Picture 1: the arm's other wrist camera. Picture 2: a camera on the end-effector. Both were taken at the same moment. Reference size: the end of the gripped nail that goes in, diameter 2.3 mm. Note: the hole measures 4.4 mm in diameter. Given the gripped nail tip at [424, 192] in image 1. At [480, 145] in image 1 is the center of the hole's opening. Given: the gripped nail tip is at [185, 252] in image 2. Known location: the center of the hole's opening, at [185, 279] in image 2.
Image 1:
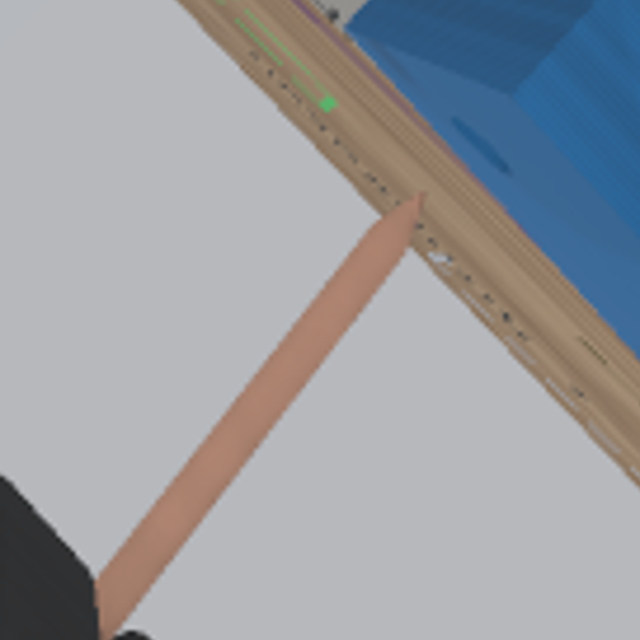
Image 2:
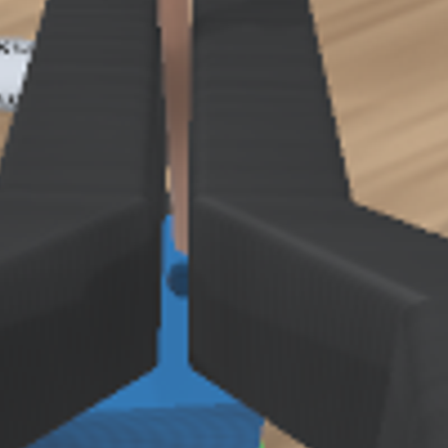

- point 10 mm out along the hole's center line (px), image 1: [369, 269]
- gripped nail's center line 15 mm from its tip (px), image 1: [266, 397]
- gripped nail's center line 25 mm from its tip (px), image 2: [181, 163]
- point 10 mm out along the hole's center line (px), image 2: [186, 242]
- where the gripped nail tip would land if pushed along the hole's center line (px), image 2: [184, 268]
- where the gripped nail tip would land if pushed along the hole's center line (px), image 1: [470, 141]
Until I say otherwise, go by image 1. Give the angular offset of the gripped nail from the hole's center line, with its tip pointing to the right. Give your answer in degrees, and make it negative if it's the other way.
-4
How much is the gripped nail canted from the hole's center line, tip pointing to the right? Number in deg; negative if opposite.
-4
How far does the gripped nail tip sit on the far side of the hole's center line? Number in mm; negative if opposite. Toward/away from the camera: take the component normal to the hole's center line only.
1.2
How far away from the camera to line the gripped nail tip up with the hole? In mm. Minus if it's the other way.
-1.2
